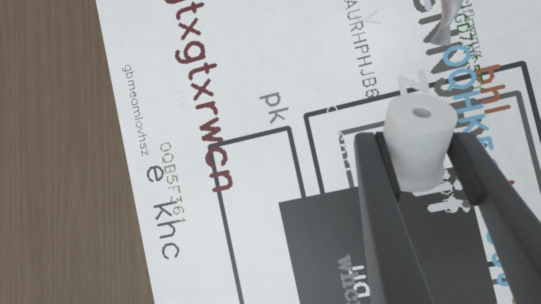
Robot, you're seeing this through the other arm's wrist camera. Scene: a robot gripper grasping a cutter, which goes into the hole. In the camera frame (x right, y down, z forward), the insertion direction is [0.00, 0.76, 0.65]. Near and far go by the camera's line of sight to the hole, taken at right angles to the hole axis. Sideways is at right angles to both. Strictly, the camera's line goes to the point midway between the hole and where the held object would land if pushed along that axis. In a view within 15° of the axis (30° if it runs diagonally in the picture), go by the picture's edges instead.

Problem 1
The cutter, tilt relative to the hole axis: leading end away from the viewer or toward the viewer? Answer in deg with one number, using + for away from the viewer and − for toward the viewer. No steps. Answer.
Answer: 0.0
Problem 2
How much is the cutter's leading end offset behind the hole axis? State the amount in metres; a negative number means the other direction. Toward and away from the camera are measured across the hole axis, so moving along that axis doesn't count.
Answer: -0.002
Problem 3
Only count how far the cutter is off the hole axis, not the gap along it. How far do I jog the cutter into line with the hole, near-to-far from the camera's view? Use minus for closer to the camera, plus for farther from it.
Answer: +2 mm
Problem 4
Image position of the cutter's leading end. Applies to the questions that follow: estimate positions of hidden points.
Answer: [440, 43]
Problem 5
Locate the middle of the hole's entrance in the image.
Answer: [422, 111]
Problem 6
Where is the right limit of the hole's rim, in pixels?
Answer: [431, 113]
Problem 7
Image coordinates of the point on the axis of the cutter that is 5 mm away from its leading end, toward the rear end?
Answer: [445, 25]
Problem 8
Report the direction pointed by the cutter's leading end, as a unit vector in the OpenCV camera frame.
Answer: [0.00, 0.76, 0.65]
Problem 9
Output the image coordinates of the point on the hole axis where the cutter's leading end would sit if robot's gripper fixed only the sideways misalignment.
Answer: [441, 40]
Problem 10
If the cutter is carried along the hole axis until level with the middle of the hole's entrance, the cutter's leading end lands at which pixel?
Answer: [420, 115]
